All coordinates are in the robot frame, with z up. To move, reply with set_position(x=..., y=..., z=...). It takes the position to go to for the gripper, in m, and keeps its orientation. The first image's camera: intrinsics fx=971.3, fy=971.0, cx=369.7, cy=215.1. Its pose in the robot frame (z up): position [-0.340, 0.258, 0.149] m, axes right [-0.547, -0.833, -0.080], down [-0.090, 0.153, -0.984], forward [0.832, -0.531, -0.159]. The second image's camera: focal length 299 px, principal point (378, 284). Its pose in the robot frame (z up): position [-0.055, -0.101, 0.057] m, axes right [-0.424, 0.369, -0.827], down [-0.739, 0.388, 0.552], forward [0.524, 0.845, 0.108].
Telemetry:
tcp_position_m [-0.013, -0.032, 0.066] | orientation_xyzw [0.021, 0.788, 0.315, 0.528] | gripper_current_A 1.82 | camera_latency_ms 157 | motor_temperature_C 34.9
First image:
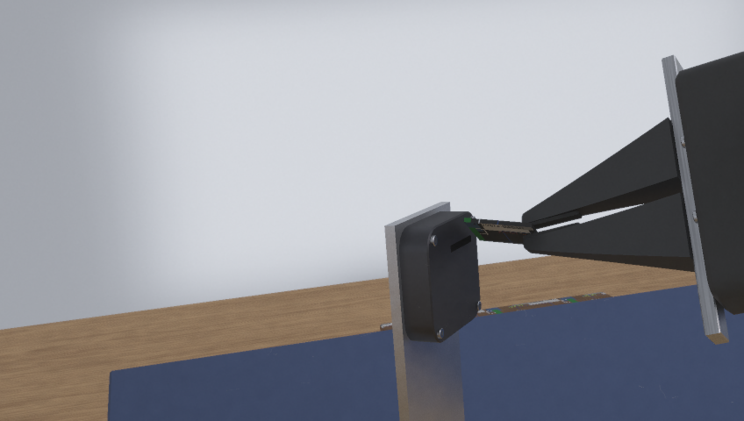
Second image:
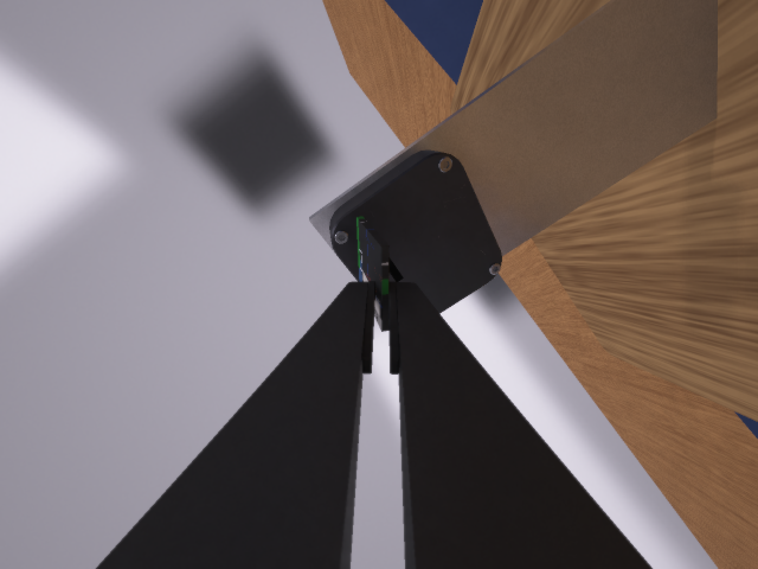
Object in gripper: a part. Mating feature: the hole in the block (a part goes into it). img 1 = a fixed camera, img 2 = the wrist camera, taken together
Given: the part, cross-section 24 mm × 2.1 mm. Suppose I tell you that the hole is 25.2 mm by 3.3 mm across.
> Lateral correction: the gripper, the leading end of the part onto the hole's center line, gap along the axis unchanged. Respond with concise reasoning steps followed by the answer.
Now at [-0.013, -0.032, 0.066]
Move by [-0.004, 0.006, -0.005]
x: -0.013 - 0.004 = -0.017
y: -0.032 + 0.006 = -0.026
z: 0.066 - 0.005 = 0.061
=> set_position(x=-0.017, y=-0.026, z=0.061)
